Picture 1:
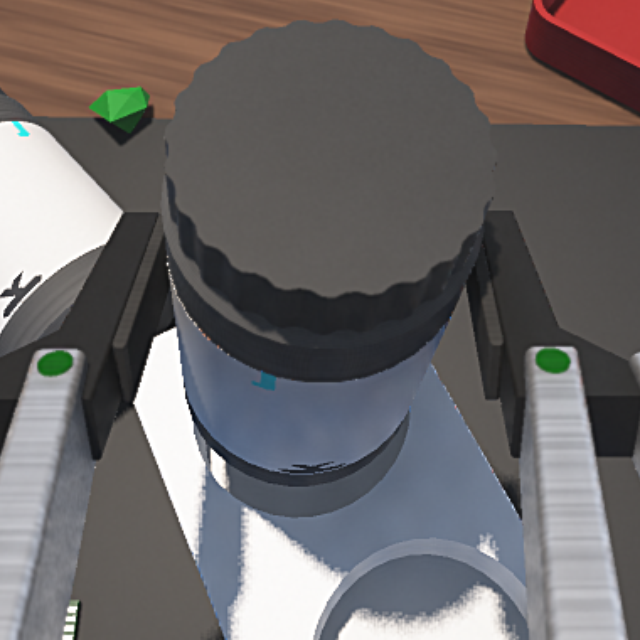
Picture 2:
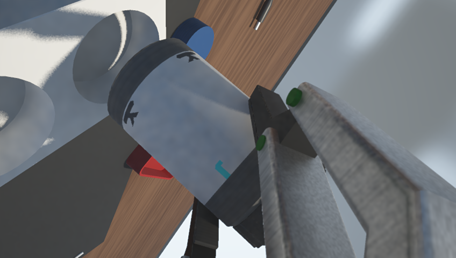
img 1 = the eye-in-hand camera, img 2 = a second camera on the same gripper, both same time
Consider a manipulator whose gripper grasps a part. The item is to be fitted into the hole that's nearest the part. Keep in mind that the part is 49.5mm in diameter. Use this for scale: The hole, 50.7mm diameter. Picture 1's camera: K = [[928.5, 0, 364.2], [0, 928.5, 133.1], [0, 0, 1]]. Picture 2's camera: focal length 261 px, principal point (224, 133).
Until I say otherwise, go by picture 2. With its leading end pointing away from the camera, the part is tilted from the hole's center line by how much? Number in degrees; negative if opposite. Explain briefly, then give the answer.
If it were straight, the part would be seen about 57° from end-on
It's seen about 63° from end-on
Its rear end leans 63 - 57 = 6° away from the camera, so its leading end points toward the camera
Answer: -6
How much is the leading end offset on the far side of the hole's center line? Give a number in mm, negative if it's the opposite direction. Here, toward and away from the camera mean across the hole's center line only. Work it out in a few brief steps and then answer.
Picture 2: leading end at (148, 80), hole at (121, 60)
Picture 1: leading end at (299, 371), hole at (301, 401)
Let g be the gap along the axis, d the offset away from picture 2's camera, and s the offset downward in picture 2
s ≈ -0.4 mm
In picture 2 it looks 14.2 mm out along the axis: 0.78 g + 0.63 d = 14.2
In picture 1 it looks 0.7 mm across the axis (right is positive): 0.68 d + 0.73 s = 0.7
Solving: g = 17.0 mm, d = 1.5 mm
Answer: 1.5
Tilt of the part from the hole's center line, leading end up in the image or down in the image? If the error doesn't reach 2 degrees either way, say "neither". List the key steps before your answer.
Leading end at (148, 80)
50 mm back along its center line: (224, 148)
If it were straight, that would be at (228, 141)
The difference has a component of 8.2 px down in the image
At about 2.22 px/mm, that's 8.2 / 2.22 = 3.7 mm
Its rear end leans asin(3.7 / 50) = 4° that way, so its leading end points up in the image
Answer: Up
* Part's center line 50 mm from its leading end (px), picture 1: (315, 265)
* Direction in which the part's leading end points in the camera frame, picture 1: [-0.11, 0.57, 0.81]
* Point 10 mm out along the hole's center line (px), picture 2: (135, 71)
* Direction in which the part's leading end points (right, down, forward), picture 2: [-0.74, -0.66, 0.13]
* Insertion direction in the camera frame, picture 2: [-0.78, -0.59, 0.23]
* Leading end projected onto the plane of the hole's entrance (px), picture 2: (123, 61)
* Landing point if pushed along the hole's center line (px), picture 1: (303, 394)
